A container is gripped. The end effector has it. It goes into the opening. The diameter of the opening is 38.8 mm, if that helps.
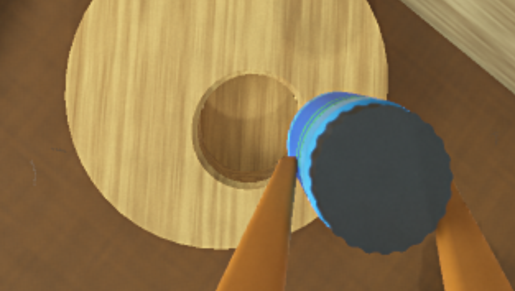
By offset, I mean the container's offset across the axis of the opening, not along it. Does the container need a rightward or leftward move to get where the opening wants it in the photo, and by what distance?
Leftward, 27 mm

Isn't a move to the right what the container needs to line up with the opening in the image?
No

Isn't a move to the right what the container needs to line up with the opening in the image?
No

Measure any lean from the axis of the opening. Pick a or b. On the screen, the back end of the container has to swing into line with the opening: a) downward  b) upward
a
